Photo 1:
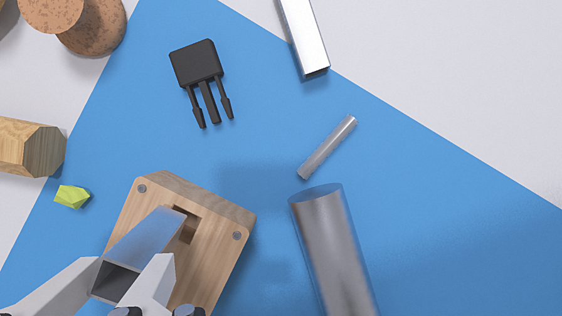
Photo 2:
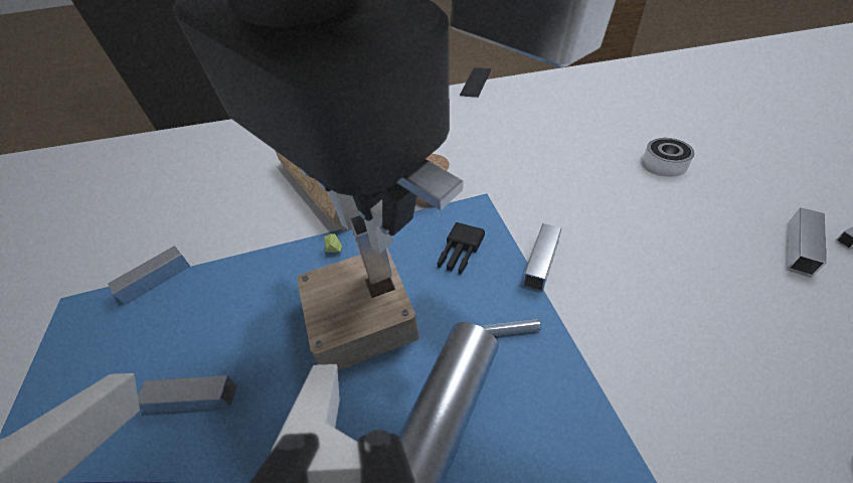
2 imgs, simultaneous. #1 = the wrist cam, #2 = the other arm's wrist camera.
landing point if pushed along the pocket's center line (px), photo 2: (380, 278)
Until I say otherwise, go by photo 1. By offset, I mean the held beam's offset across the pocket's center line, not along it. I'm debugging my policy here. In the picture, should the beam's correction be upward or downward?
Downward
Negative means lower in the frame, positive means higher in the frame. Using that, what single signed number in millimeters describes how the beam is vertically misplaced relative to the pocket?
+3 mm
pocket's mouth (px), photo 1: (181, 225)
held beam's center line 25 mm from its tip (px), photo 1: (148, 246)
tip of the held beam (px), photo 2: (378, 271)
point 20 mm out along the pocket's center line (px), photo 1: (163, 239)
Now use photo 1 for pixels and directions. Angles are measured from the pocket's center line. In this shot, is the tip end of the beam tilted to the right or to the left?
It's tilted to the left.
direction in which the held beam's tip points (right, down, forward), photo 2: [0.05, 0.58, 0.81]
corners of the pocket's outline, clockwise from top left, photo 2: (365, 279), (388, 271), (395, 289), (371, 297)
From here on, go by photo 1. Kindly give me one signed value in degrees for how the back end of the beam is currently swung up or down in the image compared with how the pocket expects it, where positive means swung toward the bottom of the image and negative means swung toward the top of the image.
+4°
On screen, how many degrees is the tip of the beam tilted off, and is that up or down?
4°, up
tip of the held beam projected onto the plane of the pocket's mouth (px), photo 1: (174, 218)
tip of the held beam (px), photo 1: (167, 223)
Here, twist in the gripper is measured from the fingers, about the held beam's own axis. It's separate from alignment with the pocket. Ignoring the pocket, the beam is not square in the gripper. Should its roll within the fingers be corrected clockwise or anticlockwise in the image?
Anticlockwise
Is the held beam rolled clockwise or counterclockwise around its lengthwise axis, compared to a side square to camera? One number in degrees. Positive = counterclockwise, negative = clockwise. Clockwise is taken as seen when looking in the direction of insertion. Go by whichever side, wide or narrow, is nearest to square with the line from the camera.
17
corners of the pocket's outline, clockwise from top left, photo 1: (173, 204), (201, 218), (188, 245), (161, 231)
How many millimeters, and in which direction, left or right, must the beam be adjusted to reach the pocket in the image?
4 mm, right
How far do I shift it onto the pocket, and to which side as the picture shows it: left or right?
4 mm to the right
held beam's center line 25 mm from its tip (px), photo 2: (372, 250)
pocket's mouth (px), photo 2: (380, 284)
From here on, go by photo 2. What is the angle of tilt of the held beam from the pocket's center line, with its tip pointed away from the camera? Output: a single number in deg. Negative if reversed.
8
